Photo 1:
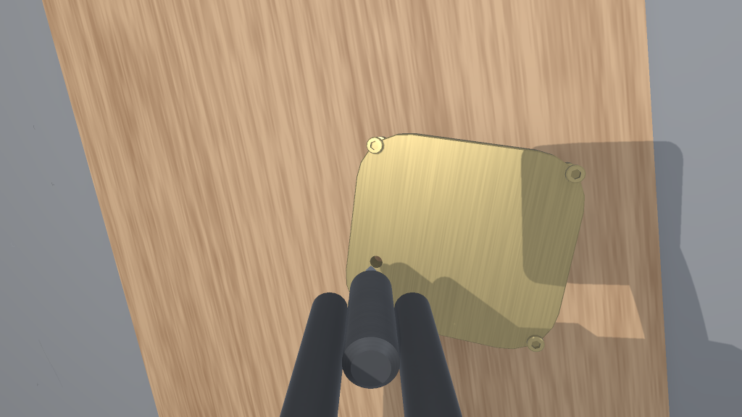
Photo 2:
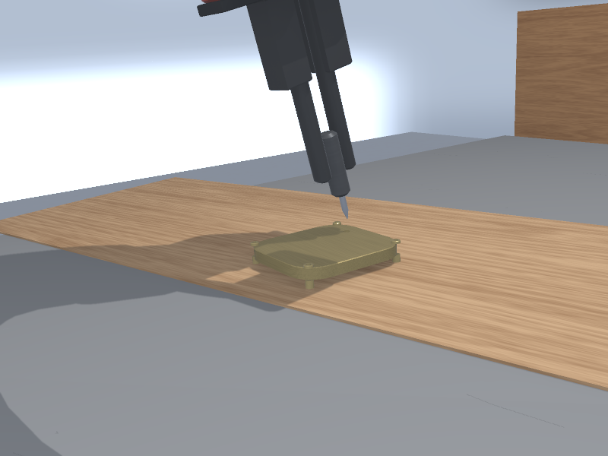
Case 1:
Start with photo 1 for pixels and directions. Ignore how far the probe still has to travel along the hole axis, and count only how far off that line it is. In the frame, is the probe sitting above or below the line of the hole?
Above
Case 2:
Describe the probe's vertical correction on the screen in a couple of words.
Move it down
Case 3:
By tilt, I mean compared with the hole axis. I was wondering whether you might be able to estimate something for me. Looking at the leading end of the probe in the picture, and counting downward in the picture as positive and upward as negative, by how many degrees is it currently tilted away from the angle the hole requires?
-2°
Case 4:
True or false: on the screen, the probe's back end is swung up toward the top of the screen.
False
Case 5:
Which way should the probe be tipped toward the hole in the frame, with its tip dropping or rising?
dropping
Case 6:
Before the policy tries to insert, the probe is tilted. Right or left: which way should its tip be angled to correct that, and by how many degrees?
Right, 13 degrees
